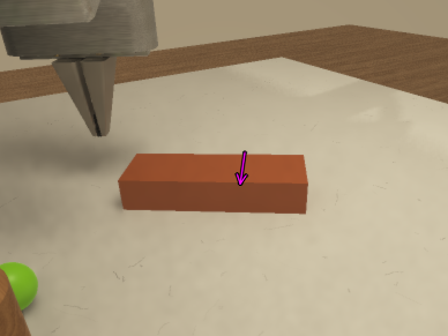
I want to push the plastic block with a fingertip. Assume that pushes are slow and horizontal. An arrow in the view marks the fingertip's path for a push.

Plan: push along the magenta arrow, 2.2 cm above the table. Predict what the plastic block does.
It slides, and turns clockwise by about 35° (seen from above).
